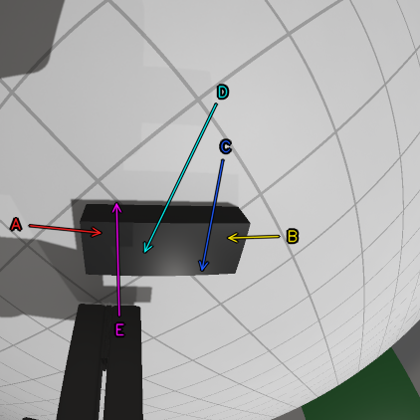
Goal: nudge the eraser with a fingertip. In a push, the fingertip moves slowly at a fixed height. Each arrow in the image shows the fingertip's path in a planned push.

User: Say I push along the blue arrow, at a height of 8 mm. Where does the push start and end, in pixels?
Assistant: From (222, 160) to (202, 269)

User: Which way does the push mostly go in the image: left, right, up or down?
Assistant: down

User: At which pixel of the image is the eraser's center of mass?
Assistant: (164, 241)

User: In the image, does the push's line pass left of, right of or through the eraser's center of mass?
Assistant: Right of it

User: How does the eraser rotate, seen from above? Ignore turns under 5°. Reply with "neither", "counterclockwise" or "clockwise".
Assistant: clockwise
